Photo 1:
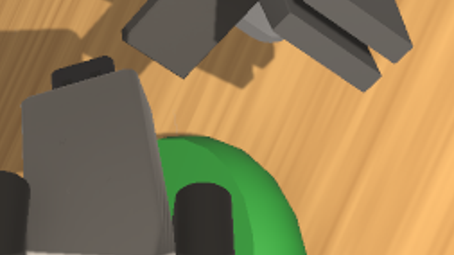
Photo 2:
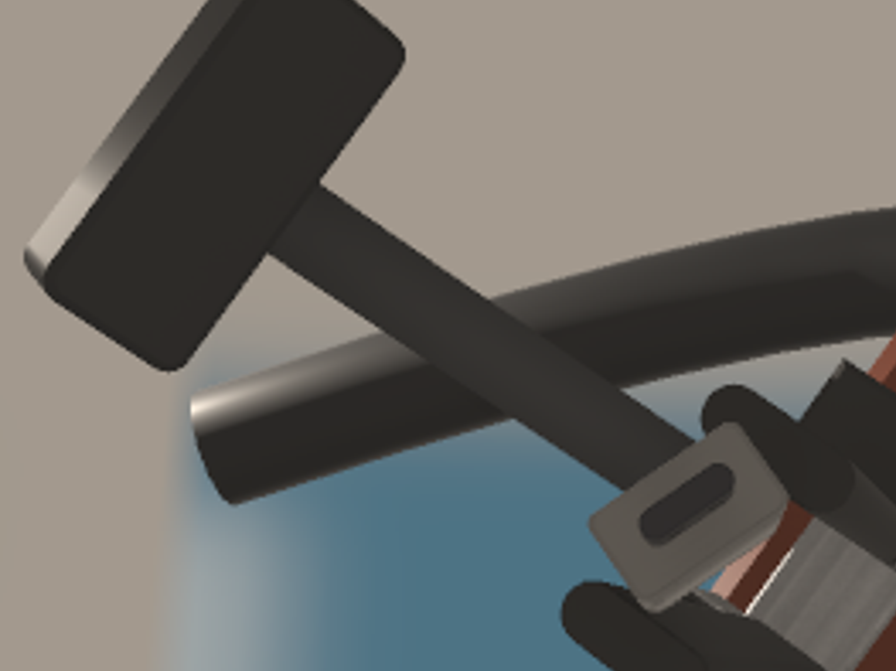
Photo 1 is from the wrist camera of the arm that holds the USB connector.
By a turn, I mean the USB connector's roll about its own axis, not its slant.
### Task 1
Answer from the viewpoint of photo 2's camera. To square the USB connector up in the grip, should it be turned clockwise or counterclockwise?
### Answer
counterclockwise
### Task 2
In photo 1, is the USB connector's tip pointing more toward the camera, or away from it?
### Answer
away
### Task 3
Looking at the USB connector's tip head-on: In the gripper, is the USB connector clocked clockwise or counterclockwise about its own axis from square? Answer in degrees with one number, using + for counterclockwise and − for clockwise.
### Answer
-19
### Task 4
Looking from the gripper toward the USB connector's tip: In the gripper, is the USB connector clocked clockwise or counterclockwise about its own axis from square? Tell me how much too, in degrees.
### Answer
counterclockwise, 19°
